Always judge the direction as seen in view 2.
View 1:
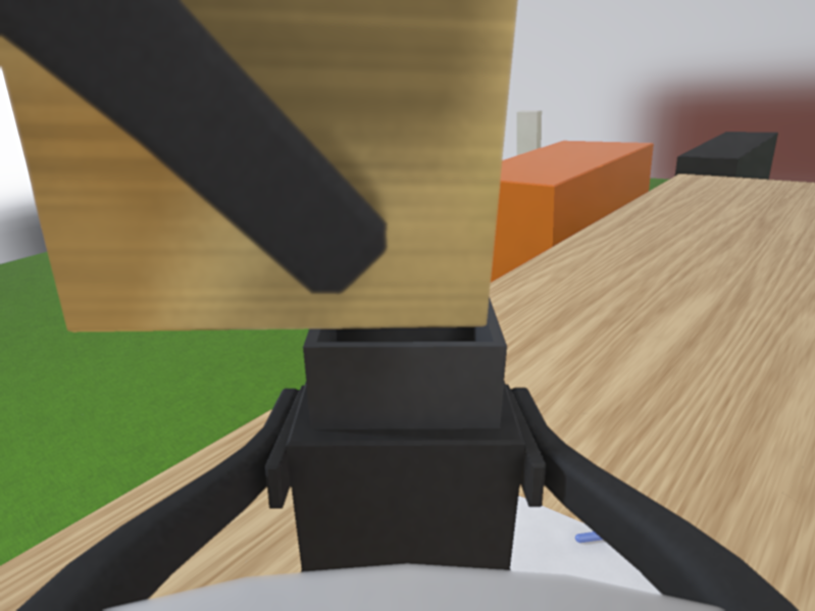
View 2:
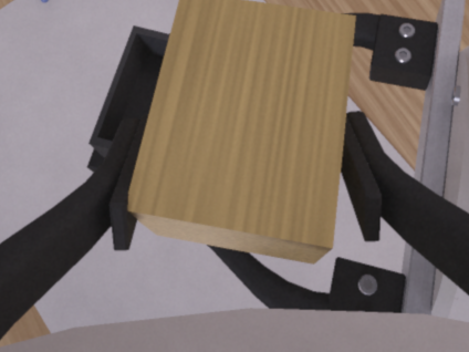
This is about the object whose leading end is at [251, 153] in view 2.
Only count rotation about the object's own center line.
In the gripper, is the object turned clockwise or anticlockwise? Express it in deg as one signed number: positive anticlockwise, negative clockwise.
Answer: -12
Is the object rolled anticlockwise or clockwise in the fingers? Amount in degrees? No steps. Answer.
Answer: Clockwise, 12 deg
